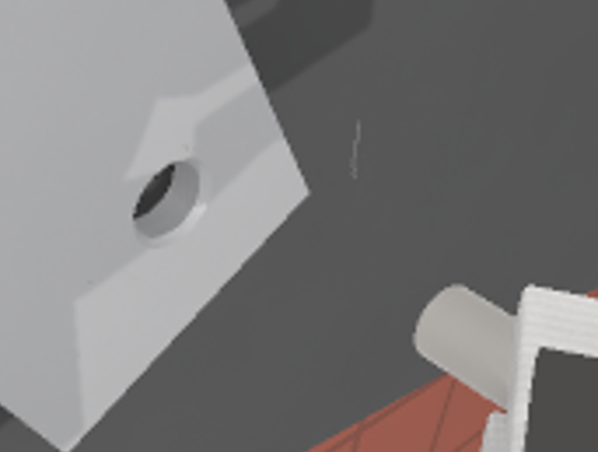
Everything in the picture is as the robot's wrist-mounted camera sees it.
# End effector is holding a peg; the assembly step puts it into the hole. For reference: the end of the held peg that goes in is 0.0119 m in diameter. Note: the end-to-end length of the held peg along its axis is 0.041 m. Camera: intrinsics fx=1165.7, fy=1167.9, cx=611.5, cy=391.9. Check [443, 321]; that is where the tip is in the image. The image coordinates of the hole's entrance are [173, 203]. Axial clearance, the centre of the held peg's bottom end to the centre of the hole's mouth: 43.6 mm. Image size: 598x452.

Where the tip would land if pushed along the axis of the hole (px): [223, 177]
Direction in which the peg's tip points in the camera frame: [-0.78, -0.48, 0.41]
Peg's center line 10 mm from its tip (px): [493, 353]

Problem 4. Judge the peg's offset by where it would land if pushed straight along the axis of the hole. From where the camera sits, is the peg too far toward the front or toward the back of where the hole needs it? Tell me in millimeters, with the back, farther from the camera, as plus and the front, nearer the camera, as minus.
+6.7 mm

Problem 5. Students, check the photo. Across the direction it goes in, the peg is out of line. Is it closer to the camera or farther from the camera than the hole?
Farther
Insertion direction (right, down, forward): [-0.82, -0.53, 0.22]

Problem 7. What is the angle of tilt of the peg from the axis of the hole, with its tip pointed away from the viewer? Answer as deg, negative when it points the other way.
11

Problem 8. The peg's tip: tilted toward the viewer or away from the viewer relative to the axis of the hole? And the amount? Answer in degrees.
Away, 11 degrees
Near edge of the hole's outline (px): [150, 189]
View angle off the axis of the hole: 55 degrees
